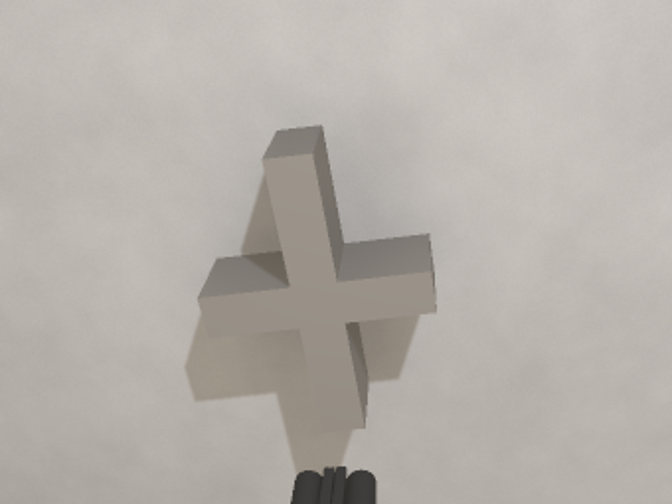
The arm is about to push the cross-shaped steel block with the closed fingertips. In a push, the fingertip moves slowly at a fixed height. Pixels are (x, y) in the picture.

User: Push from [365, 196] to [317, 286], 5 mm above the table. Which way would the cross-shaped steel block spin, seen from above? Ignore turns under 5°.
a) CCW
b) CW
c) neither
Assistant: c
